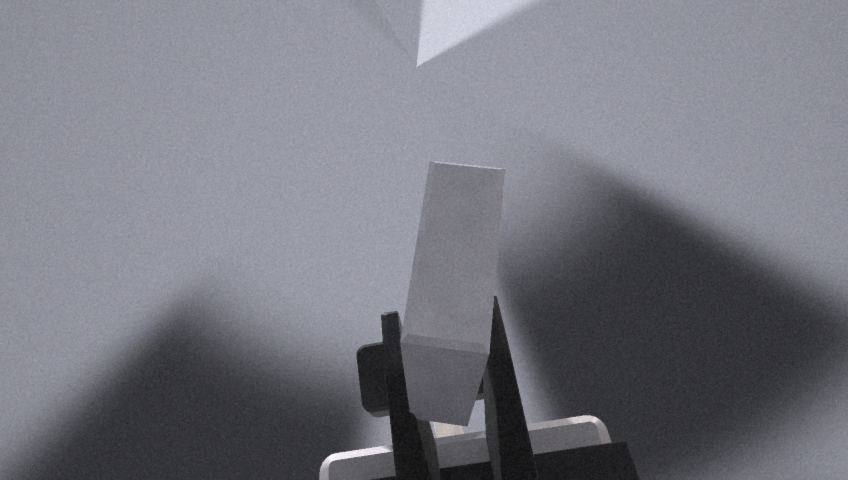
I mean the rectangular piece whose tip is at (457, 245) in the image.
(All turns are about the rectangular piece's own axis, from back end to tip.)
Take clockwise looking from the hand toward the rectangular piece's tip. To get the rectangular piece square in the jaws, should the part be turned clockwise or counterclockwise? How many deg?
clockwise, 15°

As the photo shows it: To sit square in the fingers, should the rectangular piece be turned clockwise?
no

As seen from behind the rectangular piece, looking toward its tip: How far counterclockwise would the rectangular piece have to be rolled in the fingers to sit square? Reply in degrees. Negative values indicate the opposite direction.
-15
